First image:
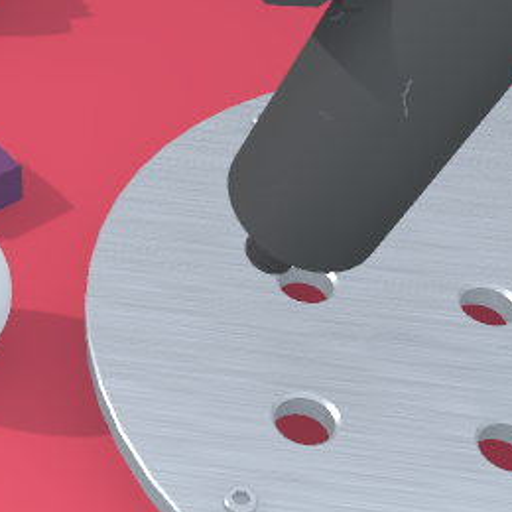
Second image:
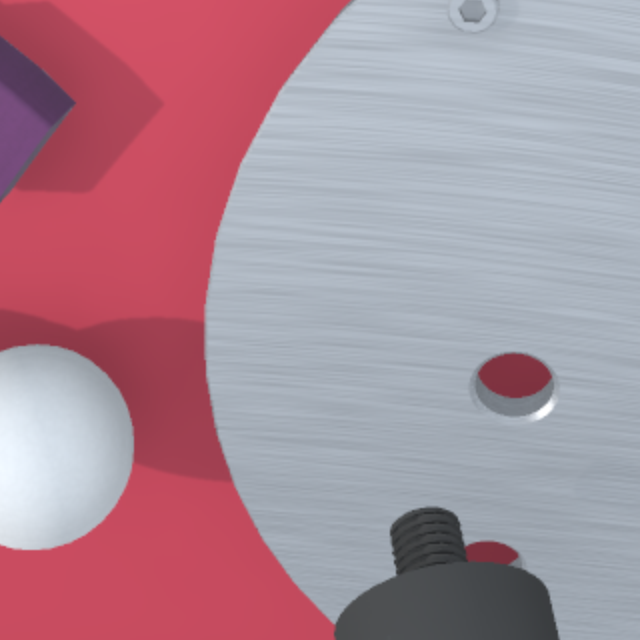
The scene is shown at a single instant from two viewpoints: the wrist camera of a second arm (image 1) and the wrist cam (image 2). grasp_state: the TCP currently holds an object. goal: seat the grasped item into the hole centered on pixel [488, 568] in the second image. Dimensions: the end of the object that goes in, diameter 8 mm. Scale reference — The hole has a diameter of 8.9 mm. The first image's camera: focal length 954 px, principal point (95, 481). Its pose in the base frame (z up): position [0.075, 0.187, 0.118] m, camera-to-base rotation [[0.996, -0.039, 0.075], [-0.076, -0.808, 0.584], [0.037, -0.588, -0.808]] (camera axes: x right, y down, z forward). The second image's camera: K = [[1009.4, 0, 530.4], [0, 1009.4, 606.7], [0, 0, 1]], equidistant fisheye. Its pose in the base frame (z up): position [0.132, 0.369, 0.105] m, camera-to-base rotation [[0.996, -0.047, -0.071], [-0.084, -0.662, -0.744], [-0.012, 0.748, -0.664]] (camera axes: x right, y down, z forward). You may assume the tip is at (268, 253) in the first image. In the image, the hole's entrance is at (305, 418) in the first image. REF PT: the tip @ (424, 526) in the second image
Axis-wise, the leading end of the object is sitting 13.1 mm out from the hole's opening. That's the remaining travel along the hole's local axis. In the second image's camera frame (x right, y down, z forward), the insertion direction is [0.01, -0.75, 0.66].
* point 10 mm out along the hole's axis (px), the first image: (321, 371)
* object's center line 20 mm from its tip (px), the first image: (334, 162)
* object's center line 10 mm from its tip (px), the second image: (439, 604)
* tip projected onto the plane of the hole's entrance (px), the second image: (433, 450)
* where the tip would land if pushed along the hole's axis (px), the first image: (253, 318)

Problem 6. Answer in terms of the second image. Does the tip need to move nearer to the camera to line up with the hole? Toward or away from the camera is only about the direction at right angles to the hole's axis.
no

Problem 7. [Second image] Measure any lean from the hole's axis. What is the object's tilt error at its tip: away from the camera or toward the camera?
The tip is off by 12° toward the camera.

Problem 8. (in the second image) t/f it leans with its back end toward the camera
false

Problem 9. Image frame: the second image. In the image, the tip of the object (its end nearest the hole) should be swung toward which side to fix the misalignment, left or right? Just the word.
right

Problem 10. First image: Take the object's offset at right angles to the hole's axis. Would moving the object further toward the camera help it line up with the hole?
Yes

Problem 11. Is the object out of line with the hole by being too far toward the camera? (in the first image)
No
